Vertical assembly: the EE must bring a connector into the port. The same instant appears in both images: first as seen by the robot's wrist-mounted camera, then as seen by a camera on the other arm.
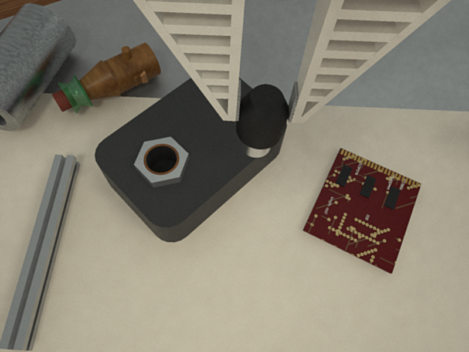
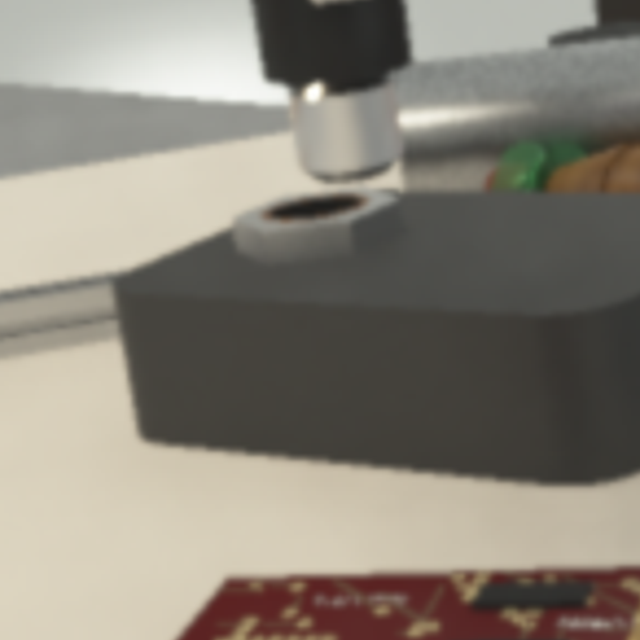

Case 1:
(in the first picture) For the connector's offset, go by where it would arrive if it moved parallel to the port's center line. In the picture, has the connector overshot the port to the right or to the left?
It has overshot to the right.
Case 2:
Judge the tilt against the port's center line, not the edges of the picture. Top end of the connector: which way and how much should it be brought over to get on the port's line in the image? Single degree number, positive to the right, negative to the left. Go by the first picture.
-3°
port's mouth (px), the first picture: x=161, y=159
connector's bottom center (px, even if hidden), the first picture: x=254, y=146
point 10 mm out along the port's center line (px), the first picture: x=158, y=148
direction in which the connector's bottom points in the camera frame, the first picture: [-0.09, 0.44, 0.89]
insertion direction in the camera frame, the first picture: [-0.05, 0.44, 0.90]
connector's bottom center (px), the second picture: x=352, y=173
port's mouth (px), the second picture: x=315, y=207
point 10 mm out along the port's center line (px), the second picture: x=306, y=144
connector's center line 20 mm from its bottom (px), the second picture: x=332, y=23
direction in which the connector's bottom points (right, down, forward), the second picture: [0.10, 0.96, 0.26]
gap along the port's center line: 13.4 mm
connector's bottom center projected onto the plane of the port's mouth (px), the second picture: x=367, y=271
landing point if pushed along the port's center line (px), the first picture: x=252, y=160
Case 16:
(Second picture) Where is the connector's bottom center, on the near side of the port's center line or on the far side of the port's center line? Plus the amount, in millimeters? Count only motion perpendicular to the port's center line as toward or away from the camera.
near side, 43.0 mm
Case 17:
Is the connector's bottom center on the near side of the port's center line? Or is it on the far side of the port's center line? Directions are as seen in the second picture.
near side
